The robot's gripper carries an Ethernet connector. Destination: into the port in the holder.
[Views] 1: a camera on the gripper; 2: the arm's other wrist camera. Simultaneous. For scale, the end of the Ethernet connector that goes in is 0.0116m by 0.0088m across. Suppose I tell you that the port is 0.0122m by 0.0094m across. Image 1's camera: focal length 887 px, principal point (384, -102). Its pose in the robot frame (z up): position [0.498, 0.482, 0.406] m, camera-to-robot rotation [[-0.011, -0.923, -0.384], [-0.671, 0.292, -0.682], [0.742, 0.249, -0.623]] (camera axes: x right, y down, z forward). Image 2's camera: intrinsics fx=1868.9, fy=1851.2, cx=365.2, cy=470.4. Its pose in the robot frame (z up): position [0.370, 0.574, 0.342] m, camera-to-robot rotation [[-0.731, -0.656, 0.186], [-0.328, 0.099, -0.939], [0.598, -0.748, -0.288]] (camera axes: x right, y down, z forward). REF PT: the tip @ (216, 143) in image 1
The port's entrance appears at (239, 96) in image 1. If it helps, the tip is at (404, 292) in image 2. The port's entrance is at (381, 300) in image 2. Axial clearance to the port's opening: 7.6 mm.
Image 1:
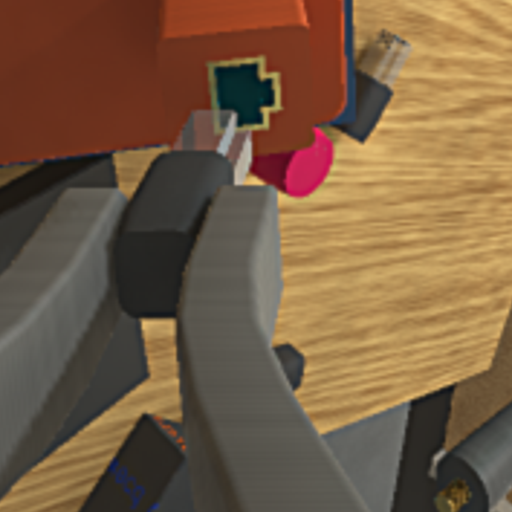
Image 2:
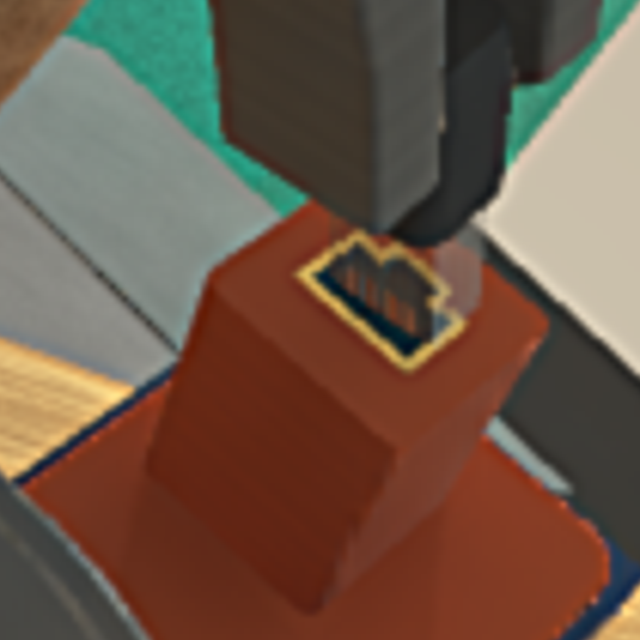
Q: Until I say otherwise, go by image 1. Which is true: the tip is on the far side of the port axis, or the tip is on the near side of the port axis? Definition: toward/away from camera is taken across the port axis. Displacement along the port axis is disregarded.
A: Far side
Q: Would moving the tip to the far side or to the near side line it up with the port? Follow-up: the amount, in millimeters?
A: Near side, 3.3 mm
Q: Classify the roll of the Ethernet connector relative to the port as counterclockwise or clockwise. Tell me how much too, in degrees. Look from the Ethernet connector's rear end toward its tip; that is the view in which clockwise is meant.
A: 0°
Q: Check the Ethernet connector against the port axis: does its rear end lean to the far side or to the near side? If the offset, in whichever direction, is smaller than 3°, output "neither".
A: Near side
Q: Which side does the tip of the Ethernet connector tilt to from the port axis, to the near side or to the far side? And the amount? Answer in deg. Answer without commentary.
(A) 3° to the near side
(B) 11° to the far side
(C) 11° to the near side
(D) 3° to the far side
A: B
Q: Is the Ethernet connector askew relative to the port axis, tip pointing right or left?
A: Right
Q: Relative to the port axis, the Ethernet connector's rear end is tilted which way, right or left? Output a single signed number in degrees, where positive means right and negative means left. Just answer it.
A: -12
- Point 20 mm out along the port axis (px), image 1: (244, 175)
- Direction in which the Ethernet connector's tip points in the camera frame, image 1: [0.02, -0.20, 0.98]
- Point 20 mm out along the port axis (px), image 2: (449, 157)
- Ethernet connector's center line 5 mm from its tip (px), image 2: (405, 257)
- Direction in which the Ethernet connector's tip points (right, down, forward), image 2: [0.00, 0.53, 0.85]
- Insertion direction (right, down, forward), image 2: [-0.28, 0.54, 0.79]
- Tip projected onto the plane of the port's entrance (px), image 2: (380, 343)
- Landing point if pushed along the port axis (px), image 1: (215, 115)
